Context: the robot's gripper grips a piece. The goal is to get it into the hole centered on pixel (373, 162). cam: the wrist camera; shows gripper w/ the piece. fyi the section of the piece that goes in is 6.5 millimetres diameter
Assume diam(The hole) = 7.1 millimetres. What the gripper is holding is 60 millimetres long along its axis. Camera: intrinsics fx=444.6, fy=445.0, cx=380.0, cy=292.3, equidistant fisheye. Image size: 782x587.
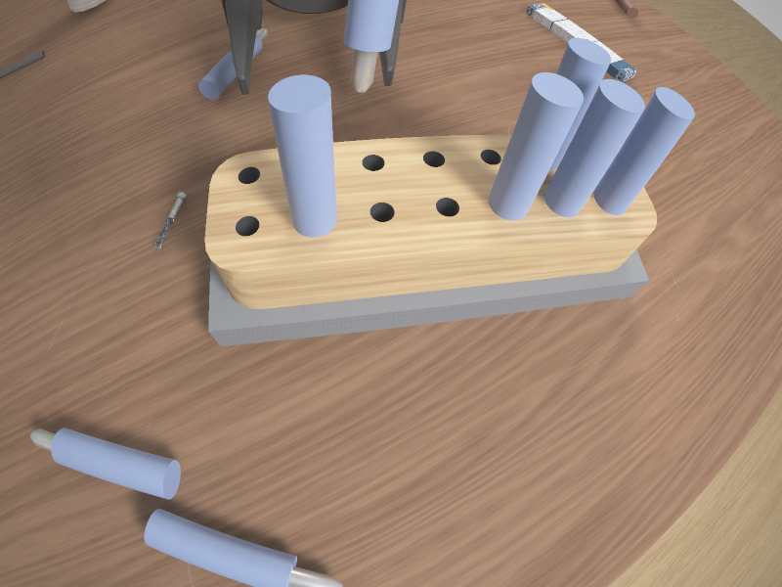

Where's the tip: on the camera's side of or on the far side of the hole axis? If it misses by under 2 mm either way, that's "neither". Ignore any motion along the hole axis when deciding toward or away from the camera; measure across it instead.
far side
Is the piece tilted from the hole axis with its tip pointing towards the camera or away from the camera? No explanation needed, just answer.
towards
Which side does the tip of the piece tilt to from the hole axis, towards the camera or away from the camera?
towards
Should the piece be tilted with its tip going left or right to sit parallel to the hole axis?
right
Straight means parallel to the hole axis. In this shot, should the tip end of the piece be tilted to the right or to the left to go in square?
It should be tilted to the right.
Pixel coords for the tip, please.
[360, 89]
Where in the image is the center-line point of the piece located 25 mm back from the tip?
[372, 9]
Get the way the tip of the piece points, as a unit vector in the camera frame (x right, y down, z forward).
[-0.14, 0.60, 0.79]
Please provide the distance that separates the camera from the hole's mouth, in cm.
14.0 cm
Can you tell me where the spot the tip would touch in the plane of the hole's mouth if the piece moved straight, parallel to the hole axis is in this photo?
[359, 140]
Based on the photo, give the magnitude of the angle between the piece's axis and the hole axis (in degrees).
12.2°
